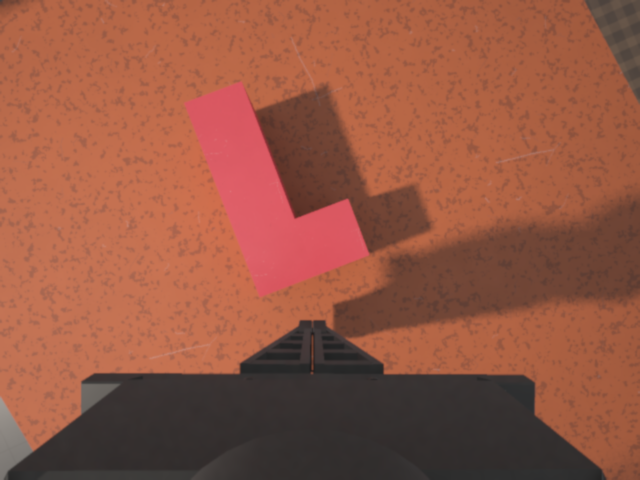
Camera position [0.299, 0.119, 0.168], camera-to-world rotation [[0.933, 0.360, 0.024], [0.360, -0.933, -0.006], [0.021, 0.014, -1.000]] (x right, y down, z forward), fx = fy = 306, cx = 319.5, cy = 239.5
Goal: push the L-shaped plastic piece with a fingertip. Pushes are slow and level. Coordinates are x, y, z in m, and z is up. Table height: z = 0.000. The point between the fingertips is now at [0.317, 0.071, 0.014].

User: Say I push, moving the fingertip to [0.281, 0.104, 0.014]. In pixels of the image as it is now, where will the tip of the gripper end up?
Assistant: [269, 250]

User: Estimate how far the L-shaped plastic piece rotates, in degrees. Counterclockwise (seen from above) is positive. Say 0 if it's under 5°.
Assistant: -16

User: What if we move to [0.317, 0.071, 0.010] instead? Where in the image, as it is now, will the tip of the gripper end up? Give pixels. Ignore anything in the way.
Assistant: [312, 335]

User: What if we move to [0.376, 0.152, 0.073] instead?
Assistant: [578, 227]

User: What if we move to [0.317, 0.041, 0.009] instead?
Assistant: [292, 388]
